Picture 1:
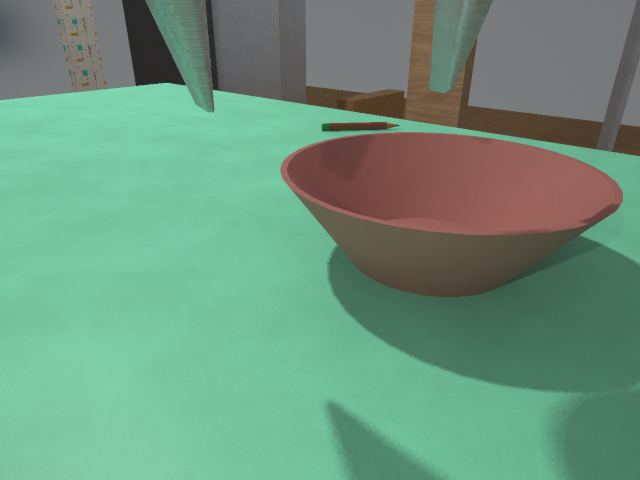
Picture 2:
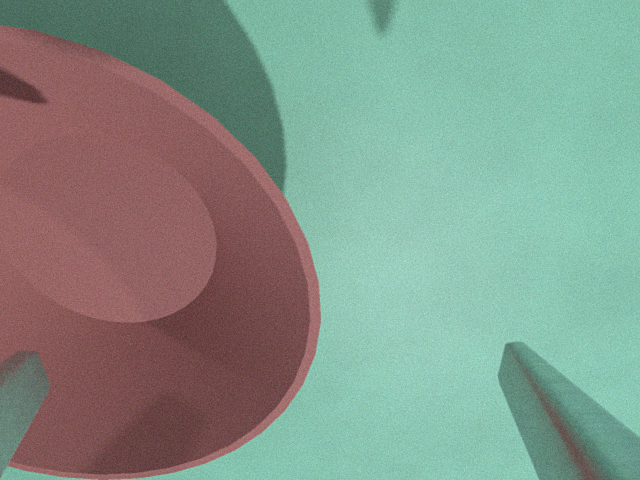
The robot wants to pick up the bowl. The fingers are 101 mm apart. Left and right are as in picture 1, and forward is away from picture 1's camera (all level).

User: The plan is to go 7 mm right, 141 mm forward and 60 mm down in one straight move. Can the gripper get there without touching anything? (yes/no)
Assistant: no
